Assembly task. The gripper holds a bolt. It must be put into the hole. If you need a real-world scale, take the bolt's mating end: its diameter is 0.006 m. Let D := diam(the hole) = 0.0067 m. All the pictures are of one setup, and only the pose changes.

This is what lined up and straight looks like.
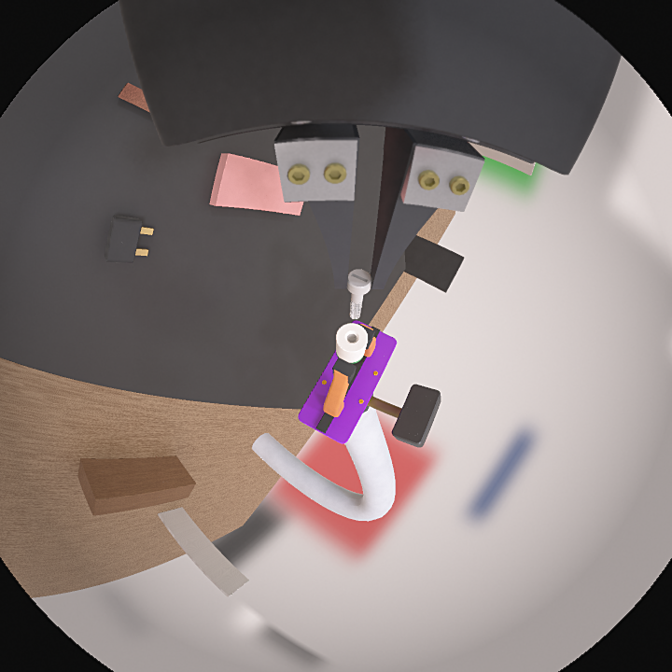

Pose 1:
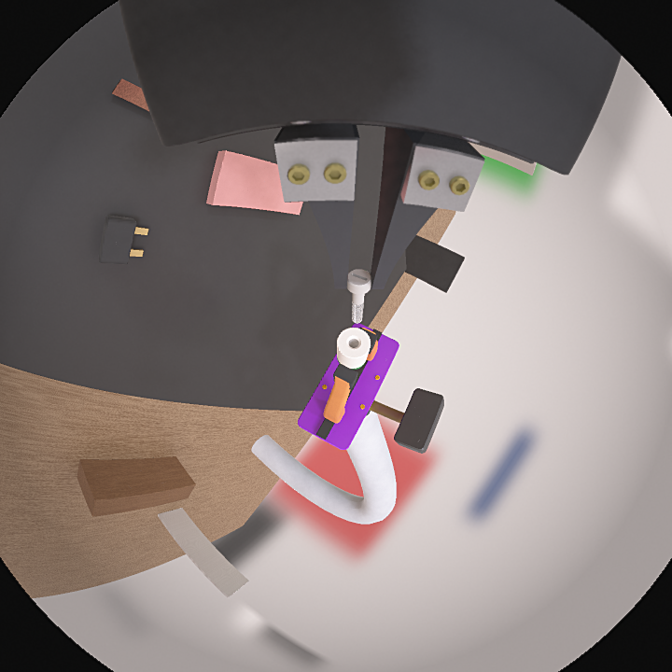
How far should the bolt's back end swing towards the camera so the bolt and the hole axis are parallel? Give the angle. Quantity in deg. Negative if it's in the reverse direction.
+5.1

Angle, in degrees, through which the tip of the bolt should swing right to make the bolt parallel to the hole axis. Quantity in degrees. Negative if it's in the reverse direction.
-2.9

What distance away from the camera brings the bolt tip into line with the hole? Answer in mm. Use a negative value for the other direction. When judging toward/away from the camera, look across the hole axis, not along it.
-4
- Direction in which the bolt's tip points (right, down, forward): [0.04, 0.51, 0.86]
